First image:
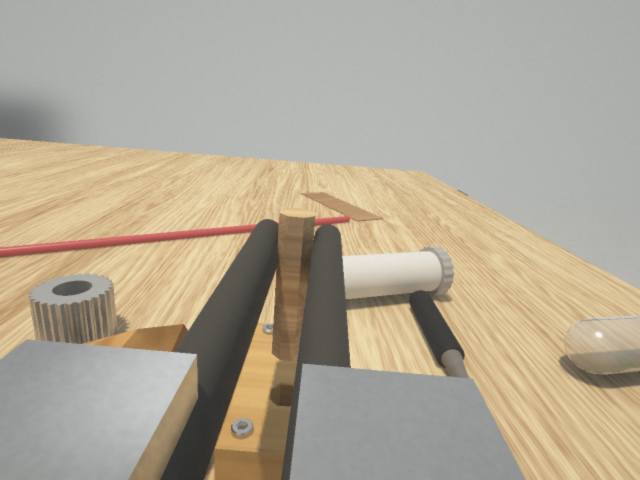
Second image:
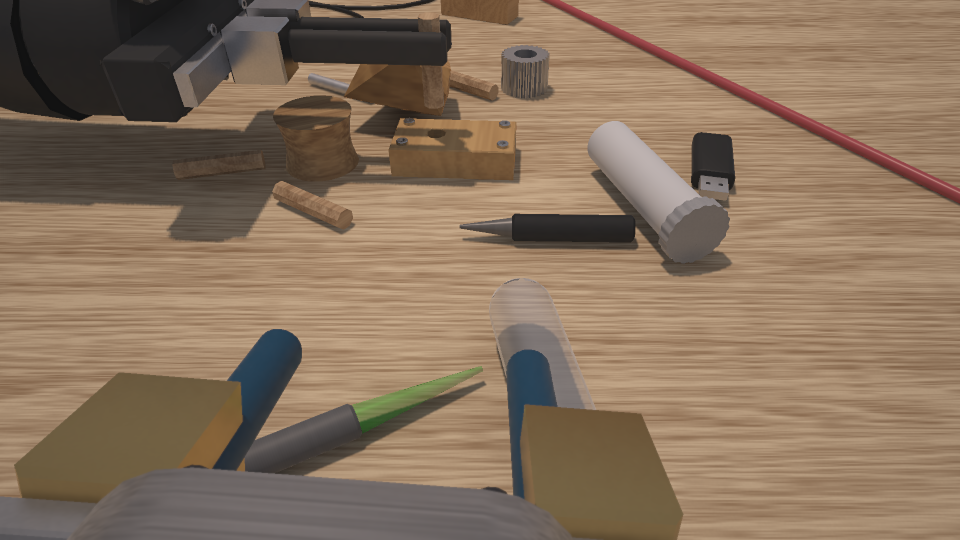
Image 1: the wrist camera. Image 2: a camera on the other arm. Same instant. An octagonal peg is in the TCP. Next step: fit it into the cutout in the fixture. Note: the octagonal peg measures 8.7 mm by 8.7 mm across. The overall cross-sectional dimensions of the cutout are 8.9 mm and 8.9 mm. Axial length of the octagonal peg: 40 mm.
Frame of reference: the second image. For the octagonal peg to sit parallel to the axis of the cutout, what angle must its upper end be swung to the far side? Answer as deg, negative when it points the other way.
0
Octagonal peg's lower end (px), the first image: [288, 351]
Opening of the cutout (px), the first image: [285, 394]
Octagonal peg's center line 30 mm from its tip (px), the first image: [295, 249]
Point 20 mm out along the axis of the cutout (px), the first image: [289, 334]
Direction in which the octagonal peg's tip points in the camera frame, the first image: [-0.09, 0.94, 0.32]
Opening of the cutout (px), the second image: [436, 133]
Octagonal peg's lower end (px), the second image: [434, 104]
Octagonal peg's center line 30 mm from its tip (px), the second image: [430, 39]
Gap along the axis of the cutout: 14.6 mm
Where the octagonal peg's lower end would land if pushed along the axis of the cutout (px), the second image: [436, 133]
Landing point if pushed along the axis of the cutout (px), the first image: [285, 394]
